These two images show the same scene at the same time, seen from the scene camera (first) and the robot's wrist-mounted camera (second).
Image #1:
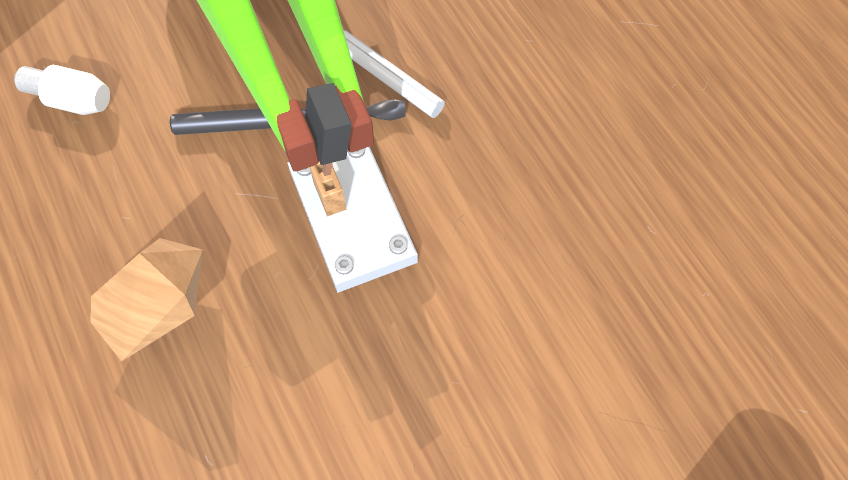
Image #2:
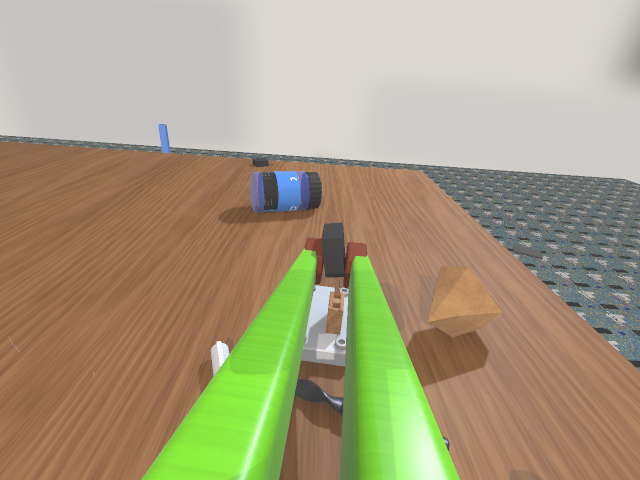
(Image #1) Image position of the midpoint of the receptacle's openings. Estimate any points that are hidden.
(325, 175)

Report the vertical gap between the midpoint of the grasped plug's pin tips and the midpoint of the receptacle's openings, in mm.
7.5 mm

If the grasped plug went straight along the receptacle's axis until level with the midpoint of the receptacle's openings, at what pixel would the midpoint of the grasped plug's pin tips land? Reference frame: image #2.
(336, 301)

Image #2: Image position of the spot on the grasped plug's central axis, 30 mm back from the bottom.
(333, 236)

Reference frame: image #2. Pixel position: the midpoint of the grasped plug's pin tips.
(337, 289)

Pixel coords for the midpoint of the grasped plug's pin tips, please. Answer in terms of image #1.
(322, 163)

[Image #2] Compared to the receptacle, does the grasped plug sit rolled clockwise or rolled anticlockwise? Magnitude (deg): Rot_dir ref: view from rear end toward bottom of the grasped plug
0°

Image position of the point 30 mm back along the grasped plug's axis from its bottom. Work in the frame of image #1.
(328, 111)

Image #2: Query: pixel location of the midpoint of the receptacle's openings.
(336, 300)

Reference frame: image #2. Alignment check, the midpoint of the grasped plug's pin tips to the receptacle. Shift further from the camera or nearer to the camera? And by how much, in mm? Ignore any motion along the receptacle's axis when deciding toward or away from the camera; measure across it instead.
further, 0.8 mm

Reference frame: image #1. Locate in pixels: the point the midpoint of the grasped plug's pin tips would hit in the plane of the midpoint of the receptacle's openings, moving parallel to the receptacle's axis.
(324, 174)

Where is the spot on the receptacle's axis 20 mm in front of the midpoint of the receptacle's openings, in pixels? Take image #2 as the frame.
(340, 267)

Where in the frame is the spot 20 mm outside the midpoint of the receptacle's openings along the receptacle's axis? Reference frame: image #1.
(319, 146)

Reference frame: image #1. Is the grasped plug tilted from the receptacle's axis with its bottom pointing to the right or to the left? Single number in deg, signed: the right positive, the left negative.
-10

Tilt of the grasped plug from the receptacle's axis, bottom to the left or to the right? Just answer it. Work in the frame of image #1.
left
